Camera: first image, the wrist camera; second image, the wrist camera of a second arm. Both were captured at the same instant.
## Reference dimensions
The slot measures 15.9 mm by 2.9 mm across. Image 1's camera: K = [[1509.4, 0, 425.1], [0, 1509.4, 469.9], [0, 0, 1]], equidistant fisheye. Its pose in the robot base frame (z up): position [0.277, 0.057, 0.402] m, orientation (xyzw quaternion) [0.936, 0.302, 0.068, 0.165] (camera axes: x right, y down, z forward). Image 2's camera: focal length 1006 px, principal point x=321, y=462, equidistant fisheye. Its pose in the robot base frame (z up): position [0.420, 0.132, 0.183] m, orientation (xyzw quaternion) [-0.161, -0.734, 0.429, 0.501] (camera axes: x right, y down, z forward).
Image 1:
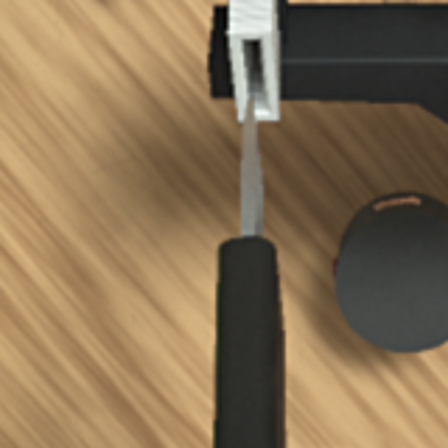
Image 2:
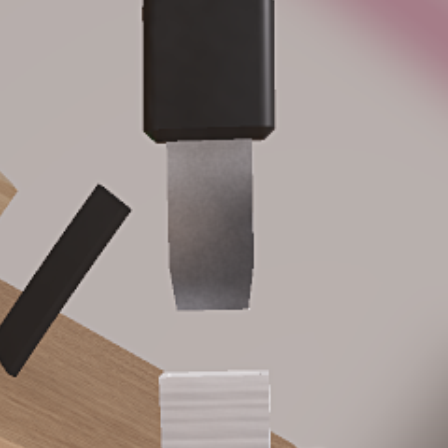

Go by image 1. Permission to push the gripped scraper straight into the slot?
Yes. It's lined up and straight, so slide it straight in.
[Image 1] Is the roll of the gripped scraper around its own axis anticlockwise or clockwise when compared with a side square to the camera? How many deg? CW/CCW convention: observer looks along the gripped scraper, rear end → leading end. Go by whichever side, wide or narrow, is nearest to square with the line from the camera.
anticlockwise, 5°
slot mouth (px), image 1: x=254, y=78
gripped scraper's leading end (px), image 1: x=253, y=128
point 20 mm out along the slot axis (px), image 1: x=253, y=168
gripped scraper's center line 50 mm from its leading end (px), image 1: x=251, y=393
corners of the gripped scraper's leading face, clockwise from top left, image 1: x=246, y=99, x=253, y=99, x=260, y=157, x=253, y=157
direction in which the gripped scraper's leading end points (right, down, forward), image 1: [-0.06, -0.85, 0.53]
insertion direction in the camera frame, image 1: [-0.06, -0.85, 0.53]
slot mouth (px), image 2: x=214, y=373
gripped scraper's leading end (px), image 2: x=212, y=309
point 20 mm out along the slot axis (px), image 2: x=211, y=263
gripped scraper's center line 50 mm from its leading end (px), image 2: x=208, y=33
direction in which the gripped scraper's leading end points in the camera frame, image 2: [0.01, 0.97, 0.23]
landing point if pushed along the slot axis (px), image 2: x=214, y=373
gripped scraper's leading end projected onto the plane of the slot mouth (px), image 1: x=254, y=78
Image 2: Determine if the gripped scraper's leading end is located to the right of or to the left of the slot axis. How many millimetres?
0.0 mm
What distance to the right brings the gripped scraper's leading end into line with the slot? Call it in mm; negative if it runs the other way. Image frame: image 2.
0.0
